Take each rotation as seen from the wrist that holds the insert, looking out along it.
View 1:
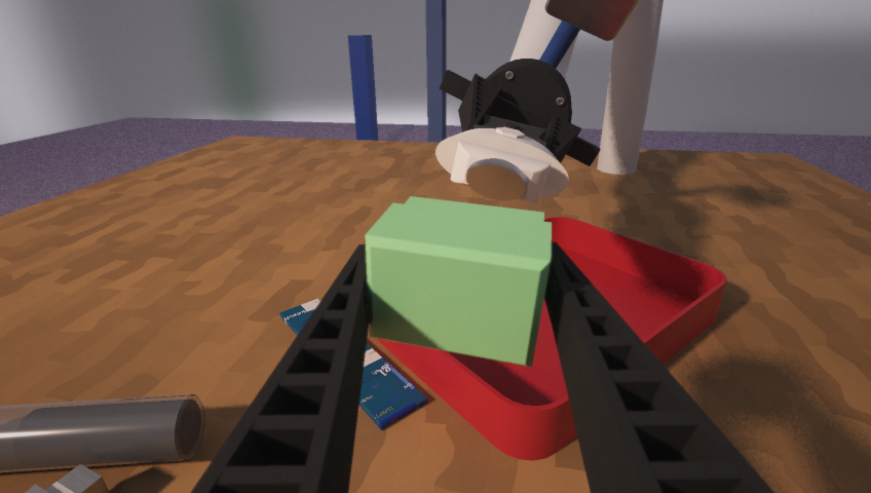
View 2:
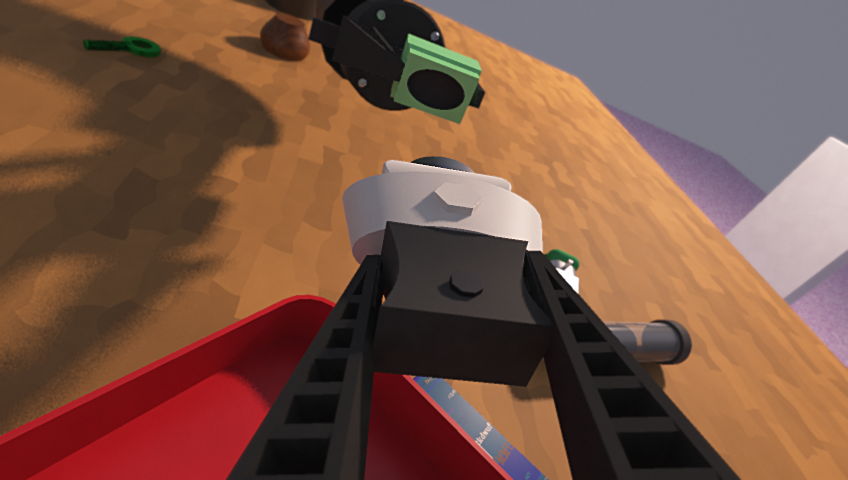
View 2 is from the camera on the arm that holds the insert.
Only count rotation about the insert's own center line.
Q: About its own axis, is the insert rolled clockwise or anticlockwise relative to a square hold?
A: Clockwise
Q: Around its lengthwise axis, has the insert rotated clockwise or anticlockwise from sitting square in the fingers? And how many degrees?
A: 13° clockwise
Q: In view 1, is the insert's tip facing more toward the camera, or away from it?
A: Toward
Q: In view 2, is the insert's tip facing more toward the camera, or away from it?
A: Away
